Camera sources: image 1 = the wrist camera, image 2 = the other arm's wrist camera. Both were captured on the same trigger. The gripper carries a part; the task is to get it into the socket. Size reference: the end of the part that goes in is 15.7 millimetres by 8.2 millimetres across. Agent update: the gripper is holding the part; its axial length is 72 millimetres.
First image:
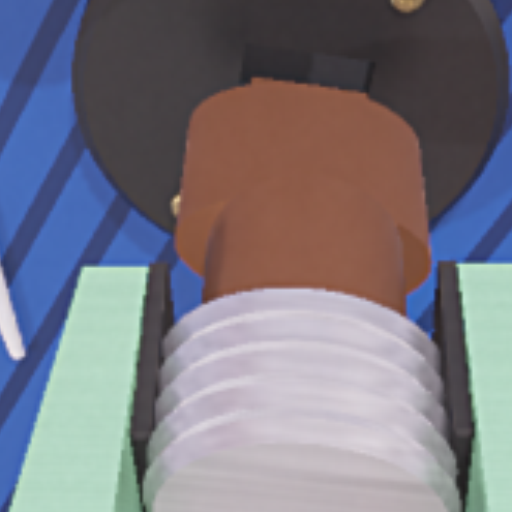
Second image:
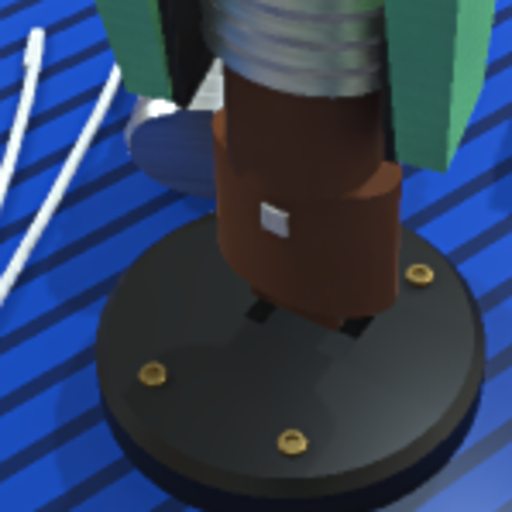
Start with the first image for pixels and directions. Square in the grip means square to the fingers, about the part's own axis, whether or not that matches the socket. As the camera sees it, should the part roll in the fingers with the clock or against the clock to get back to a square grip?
against the clock
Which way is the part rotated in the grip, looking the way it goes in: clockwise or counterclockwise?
clockwise
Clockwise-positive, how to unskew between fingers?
-10°
